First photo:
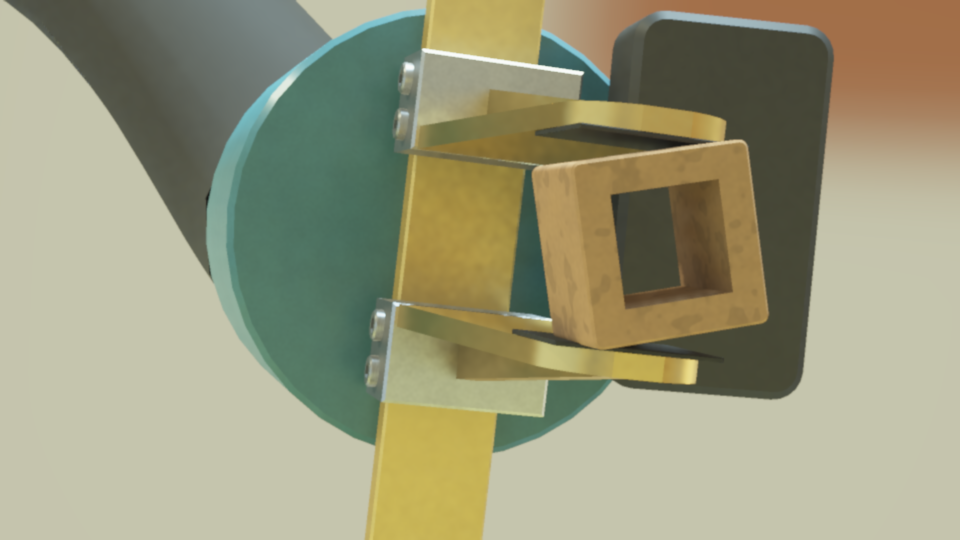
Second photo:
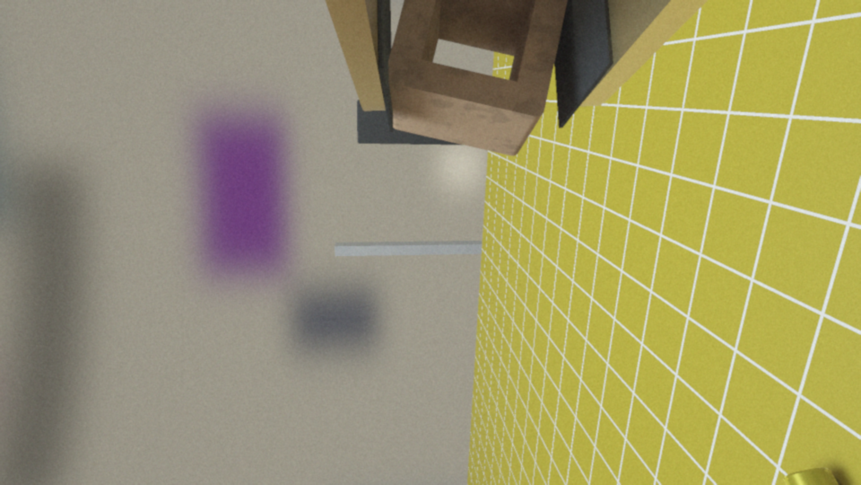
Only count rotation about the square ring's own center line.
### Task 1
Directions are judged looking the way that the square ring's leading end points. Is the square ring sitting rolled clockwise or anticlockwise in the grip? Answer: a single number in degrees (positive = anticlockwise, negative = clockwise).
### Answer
-15
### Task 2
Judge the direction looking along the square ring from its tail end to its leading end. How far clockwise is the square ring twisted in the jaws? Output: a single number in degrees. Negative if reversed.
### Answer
15
